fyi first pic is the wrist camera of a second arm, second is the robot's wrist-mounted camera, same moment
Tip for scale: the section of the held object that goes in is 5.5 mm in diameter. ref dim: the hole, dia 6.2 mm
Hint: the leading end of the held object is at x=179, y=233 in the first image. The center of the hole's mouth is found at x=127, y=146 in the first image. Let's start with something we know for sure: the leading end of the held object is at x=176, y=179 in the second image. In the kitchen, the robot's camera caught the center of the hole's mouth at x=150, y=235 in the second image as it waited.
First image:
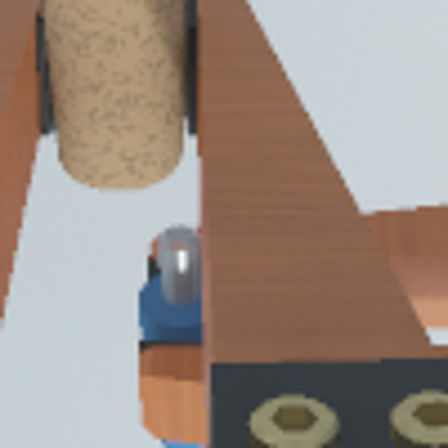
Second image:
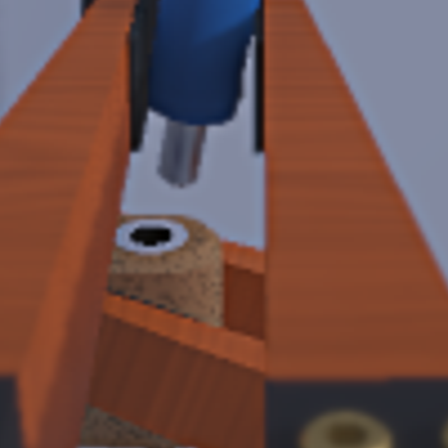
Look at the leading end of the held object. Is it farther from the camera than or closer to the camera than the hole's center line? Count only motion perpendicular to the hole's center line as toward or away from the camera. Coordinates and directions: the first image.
Closer
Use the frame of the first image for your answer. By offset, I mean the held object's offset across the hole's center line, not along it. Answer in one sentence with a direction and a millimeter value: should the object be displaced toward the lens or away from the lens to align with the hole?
It should be displaced 5 mm away from the lens.
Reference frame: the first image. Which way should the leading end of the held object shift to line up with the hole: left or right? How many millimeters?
6 mm left
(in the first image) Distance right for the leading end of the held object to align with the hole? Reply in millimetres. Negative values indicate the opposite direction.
-6
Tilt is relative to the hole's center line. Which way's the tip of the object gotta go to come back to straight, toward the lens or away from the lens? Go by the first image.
Toward
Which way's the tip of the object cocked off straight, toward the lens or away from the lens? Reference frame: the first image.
Away
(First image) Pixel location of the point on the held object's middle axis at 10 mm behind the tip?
x=182, y=291
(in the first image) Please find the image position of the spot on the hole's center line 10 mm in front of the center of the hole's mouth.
x=131, y=199
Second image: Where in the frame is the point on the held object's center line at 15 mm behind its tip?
x=195, y=76
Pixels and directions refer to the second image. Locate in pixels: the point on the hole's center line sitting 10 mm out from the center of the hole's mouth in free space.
x=148, y=170
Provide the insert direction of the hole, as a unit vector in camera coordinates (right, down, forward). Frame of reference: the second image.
[0.00, 0.95, 0.30]
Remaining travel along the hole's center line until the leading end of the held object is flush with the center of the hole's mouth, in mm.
12 mm
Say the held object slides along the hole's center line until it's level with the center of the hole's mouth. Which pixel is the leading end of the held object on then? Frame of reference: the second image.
x=178, y=258
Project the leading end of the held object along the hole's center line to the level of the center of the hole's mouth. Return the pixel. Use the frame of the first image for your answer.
x=177, y=171
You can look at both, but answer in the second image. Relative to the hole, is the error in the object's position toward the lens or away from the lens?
Toward the lens
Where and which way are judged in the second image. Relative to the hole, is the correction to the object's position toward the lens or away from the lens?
Away from the lens
